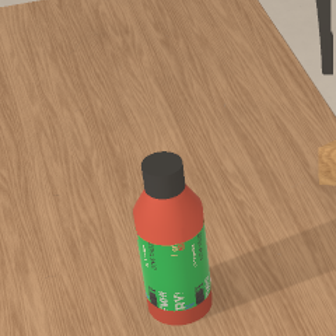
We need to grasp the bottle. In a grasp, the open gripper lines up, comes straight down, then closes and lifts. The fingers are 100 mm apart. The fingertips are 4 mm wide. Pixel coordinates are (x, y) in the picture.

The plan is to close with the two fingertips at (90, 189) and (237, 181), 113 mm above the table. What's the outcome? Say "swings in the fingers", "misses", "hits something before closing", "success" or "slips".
success
